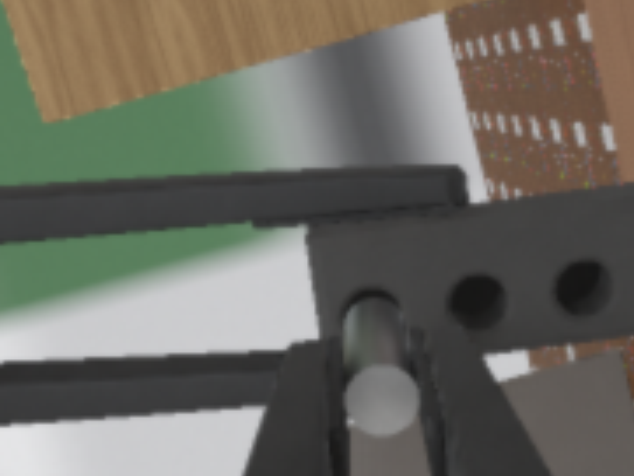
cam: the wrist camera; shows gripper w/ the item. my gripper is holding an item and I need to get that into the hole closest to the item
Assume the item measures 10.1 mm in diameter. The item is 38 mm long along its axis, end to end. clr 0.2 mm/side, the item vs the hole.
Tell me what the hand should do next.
Move the item 3 mm down in the image. Then push it straight in.
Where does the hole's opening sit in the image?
[373, 318]
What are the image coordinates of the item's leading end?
[374, 327]
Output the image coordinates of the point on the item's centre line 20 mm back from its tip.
[378, 362]
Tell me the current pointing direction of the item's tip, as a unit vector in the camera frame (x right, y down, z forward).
[-0.02, -0.32, 0.95]
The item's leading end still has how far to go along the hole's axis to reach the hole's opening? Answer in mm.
Unclear from nearly end-on: probably 4 to 26 mm. A look from the side would help.
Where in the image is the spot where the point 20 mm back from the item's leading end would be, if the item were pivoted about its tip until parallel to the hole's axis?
[378, 362]
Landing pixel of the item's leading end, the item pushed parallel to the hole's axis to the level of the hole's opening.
[372, 302]
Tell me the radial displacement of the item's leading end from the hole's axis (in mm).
3
